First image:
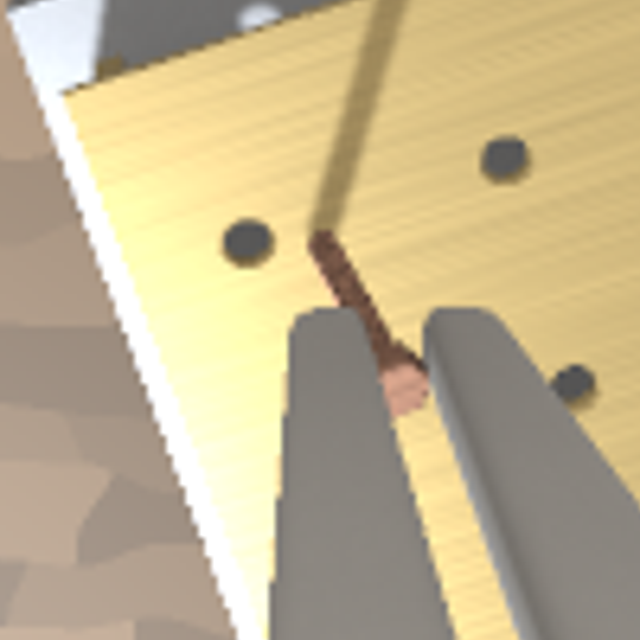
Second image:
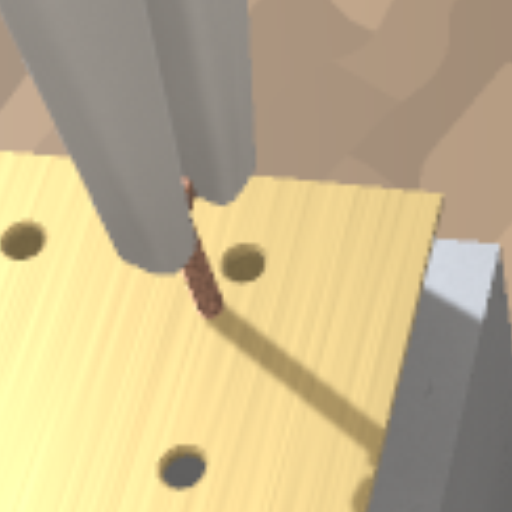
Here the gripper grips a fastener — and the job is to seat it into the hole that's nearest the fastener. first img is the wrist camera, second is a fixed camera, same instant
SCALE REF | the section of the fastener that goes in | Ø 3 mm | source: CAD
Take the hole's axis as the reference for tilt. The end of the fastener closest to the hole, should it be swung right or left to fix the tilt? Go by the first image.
It should be swung right.

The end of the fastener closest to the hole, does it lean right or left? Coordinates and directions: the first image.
It leans left.

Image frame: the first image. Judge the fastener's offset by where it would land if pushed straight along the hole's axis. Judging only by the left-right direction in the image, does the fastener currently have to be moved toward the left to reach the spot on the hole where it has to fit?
Yes

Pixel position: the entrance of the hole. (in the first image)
(248, 243)

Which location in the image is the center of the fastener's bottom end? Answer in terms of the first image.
(322, 243)

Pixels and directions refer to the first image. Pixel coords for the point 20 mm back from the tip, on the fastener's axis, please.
(387, 365)

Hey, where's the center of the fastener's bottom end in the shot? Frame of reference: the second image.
(211, 307)

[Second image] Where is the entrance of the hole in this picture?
(244, 263)

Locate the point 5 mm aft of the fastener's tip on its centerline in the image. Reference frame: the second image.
(201, 283)

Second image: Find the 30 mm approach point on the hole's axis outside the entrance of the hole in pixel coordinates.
(202, 85)

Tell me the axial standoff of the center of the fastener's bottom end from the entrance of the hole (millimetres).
0.7 mm

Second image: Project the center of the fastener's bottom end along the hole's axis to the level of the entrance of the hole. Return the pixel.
(212, 311)

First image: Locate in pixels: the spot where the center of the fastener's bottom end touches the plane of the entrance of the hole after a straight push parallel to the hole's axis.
(320, 239)

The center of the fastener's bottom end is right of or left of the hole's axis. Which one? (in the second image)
left

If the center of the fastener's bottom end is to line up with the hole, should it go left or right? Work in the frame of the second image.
right
